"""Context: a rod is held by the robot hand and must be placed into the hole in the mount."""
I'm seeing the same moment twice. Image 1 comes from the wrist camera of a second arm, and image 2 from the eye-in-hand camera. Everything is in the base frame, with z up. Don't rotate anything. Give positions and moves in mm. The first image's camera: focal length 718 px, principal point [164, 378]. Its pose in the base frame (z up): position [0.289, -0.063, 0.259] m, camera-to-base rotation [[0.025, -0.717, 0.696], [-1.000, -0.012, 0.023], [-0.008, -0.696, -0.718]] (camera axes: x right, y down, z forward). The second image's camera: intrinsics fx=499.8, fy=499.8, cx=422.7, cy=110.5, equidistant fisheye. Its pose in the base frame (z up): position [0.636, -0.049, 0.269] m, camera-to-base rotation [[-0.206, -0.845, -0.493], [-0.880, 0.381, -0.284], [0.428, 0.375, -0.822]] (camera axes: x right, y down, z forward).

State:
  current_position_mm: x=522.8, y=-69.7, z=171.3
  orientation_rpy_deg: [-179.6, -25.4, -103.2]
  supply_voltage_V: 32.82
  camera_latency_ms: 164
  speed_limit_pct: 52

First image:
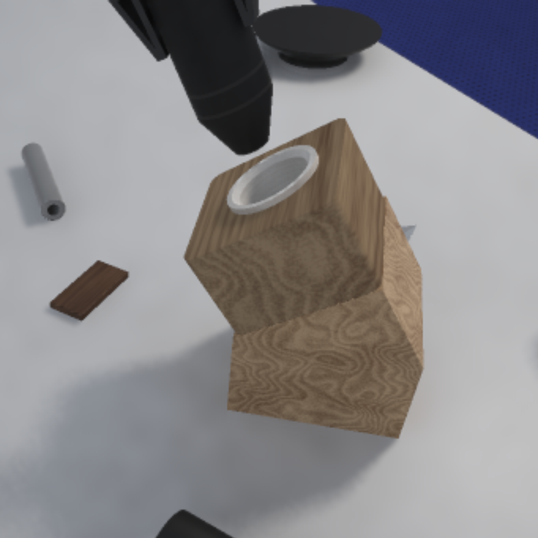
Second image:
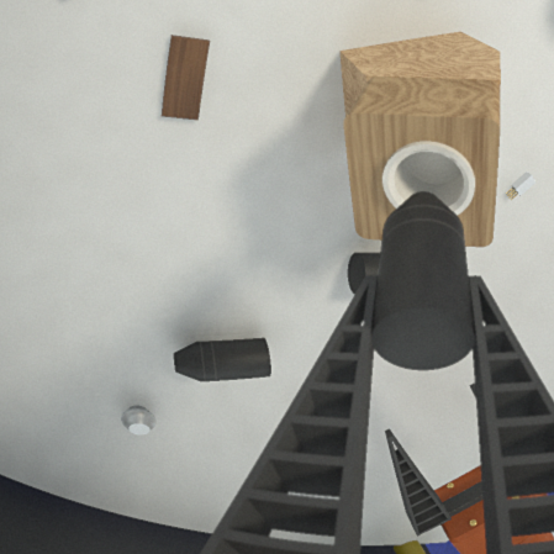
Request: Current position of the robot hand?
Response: x=522.8, y=-69.7, z=171.3

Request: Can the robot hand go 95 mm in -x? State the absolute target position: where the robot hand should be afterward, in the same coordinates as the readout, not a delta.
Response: x=427.8, y=-69.7, z=171.3
